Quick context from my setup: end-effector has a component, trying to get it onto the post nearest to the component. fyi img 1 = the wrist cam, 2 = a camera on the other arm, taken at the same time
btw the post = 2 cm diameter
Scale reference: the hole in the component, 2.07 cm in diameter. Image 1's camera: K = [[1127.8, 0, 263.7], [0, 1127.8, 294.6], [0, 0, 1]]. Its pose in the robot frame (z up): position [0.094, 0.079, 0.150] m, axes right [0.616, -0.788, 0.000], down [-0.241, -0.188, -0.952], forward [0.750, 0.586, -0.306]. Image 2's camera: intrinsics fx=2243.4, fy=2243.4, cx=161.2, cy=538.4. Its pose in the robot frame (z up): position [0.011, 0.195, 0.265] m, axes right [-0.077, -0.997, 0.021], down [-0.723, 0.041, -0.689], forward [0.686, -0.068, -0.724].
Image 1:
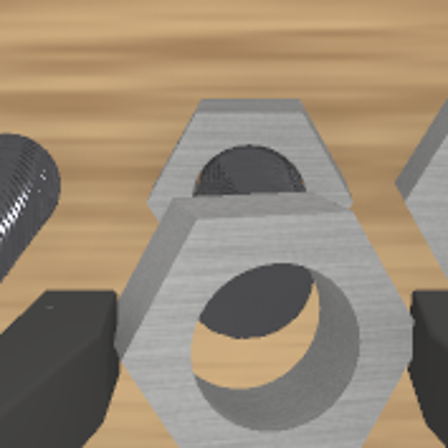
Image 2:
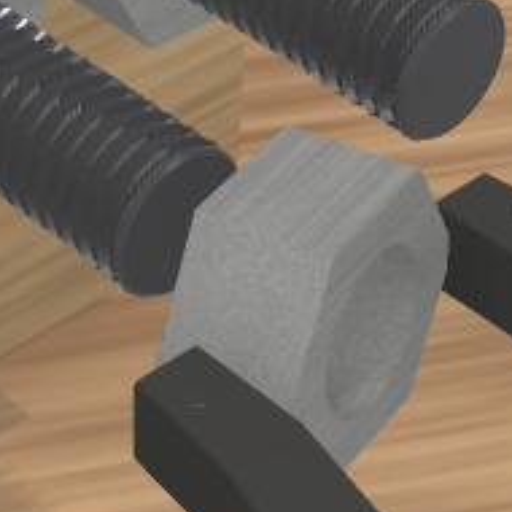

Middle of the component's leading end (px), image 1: (244, 314)
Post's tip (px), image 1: (245, 275)
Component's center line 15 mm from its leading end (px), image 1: (272, 344)
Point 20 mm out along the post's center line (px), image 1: (243, 322)
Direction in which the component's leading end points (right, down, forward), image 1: [-0.24, -0.23, 0.94]
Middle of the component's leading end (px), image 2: (242, 284)
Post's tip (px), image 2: (182, 225)
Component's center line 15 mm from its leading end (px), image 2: (357, 326)
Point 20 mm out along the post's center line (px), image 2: (306, 312)
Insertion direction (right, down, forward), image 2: [-0.67, -0.54, 0.50]
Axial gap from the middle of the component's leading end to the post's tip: 10 mm
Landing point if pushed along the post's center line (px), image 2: (182, 241)
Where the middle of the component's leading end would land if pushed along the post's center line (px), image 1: (245, 291)

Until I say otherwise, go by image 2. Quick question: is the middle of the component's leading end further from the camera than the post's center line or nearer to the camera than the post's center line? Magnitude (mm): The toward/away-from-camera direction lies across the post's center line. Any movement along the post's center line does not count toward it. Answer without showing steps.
Further, 2 mm

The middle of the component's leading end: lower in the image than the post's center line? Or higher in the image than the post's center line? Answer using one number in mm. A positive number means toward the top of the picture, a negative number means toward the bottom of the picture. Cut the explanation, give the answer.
-2

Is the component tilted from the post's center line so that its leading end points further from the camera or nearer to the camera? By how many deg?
Nearer, 6°

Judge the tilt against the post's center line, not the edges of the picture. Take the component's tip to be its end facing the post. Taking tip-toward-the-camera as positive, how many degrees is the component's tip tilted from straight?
6 degrees

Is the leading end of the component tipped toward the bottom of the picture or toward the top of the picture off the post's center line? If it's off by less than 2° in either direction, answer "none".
Down

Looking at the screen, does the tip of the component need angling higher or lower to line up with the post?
Higher

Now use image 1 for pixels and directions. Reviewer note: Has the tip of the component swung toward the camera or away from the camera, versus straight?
The tip has swung 5° away from the camera.

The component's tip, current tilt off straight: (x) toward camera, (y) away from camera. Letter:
y
